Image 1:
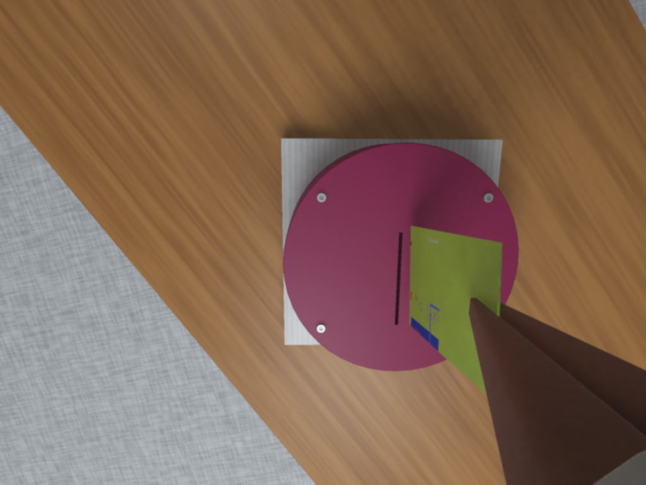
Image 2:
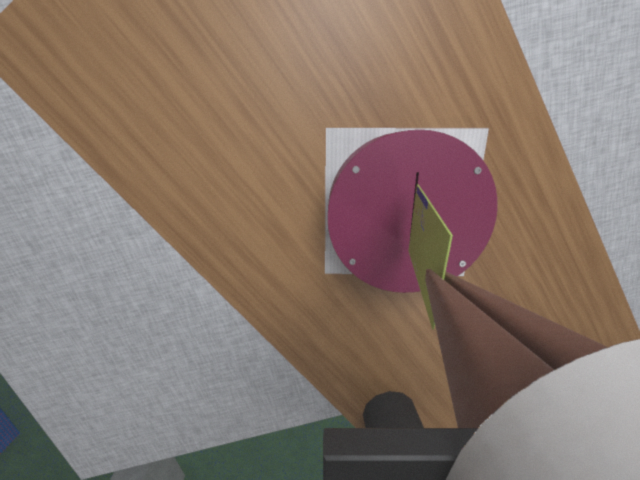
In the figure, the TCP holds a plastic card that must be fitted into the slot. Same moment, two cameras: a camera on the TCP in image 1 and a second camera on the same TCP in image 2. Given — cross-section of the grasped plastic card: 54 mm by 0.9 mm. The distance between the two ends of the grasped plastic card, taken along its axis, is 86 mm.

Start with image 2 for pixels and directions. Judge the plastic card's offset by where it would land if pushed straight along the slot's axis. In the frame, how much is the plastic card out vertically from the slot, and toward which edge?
6.3 mm, toward the bottom edge
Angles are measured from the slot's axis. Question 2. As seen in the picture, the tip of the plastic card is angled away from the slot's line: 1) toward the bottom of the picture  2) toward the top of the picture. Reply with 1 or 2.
2
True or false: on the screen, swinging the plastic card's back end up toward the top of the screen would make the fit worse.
False
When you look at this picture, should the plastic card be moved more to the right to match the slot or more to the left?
right
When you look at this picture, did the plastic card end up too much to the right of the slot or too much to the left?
left
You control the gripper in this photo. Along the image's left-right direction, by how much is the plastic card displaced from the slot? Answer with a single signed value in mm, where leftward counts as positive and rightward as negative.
+3.6 mm
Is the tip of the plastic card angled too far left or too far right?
Too far right
